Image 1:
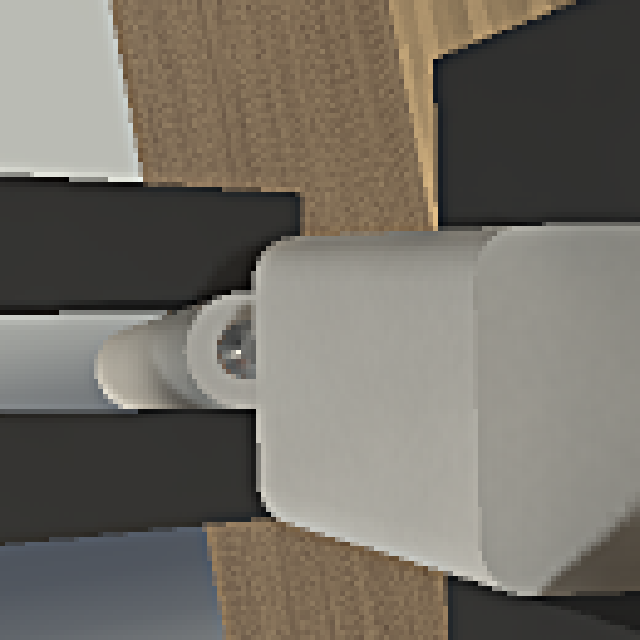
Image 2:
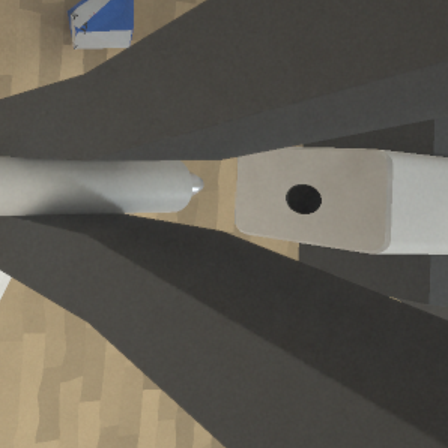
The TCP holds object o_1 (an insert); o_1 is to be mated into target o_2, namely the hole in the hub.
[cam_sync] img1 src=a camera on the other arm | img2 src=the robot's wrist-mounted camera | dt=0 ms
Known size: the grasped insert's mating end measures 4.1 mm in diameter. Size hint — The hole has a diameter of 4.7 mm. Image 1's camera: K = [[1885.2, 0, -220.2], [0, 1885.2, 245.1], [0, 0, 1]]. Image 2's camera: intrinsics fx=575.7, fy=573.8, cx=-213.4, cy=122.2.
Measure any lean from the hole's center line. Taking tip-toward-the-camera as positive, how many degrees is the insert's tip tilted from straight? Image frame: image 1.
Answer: 11.8 degrees
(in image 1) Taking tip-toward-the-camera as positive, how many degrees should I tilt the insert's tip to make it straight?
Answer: -11.8 degrees
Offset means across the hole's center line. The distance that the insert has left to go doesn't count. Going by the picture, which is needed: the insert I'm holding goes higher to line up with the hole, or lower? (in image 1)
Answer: lower
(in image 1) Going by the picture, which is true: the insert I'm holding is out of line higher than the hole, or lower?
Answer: higher
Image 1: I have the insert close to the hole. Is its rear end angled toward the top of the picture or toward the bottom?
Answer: Bottom
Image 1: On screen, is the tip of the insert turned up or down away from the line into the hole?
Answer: up
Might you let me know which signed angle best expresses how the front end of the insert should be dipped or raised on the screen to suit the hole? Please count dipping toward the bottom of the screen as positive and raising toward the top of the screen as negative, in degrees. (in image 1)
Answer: +2.8°
